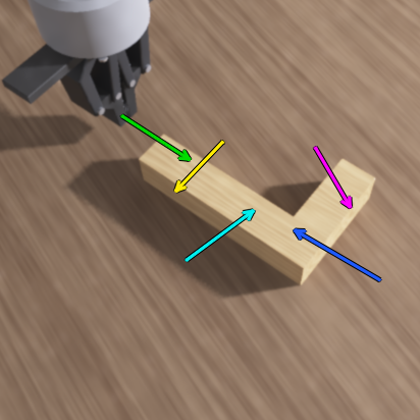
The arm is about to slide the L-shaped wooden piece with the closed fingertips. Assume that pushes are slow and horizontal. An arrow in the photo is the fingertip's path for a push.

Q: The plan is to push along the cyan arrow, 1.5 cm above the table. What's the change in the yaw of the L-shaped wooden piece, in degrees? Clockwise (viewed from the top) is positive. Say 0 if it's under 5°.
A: 0
